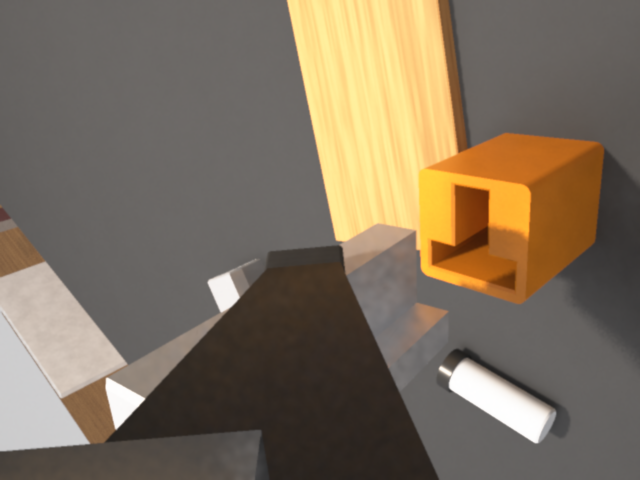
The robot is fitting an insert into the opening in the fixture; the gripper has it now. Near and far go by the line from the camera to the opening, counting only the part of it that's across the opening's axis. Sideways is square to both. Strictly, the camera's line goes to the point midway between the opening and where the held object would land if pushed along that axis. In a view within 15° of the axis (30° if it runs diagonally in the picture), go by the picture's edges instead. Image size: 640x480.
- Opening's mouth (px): [469, 234]
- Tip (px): [399, 277]
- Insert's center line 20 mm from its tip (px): [364, 303]
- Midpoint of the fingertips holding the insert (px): [314, 333]
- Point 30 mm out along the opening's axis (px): [419, 265]
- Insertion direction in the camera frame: [0.70, -0.33, 0.63]
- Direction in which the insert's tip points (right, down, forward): [0.60, -0.32, 0.73]
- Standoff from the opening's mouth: 40.5 mm
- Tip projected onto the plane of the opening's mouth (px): [469, 234]
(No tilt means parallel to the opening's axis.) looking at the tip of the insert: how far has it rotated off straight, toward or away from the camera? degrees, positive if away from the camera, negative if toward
+8°
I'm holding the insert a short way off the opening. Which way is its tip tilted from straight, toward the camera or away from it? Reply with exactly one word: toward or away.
away
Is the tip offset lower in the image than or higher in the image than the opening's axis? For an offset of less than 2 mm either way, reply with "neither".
neither
